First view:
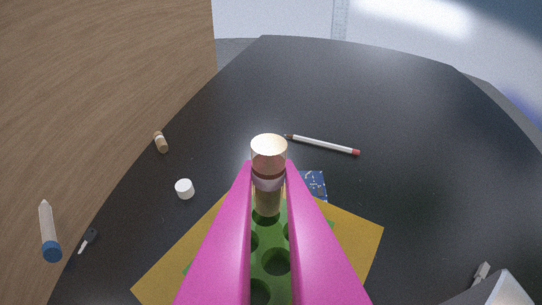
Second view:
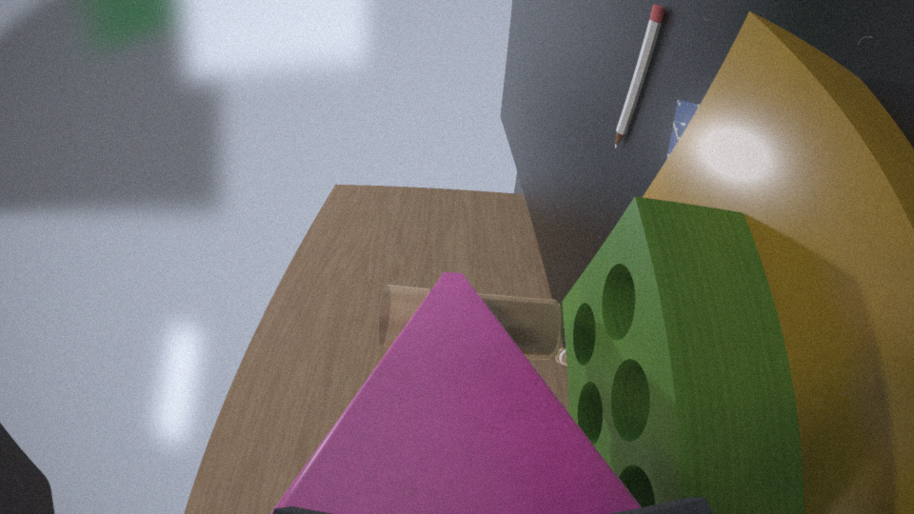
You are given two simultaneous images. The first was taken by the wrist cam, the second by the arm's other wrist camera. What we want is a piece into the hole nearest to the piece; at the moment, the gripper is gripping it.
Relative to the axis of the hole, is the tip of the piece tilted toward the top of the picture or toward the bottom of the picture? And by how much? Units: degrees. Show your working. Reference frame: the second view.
Tip at (555, 330)
30 mm back along its center line: (447, 321)
If it were straight, that would be at (447, 326)
The difference has a component of 4.2 px toward the top of the picture
At about 3.68 px/mm, that's 4.2 / 3.68 = 1.1 mm
Its rear end leans asin(1.1 / 30) = 2° that way, so its tip points toward the bottom of the picture
Final answer: down, 2°

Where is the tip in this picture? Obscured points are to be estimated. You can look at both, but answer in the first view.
(267, 206)

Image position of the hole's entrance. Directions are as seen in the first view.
(265, 214)

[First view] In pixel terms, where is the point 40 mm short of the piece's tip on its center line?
(268, 155)

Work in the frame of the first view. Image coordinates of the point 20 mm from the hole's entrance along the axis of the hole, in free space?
(265, 195)

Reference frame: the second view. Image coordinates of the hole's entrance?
(583, 334)

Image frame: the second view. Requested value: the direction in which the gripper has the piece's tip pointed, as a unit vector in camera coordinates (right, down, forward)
[1.00, 0.09, 0.02]

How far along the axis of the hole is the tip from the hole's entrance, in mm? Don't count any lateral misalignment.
9.0 mm

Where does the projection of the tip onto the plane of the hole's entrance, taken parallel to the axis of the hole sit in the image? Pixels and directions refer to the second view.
(584, 330)

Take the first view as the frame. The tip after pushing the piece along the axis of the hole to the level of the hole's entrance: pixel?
(267, 214)

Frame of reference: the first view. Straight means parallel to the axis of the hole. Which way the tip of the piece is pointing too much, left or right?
It points too much to the left.

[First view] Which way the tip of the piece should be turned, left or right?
It should be turned to the right.
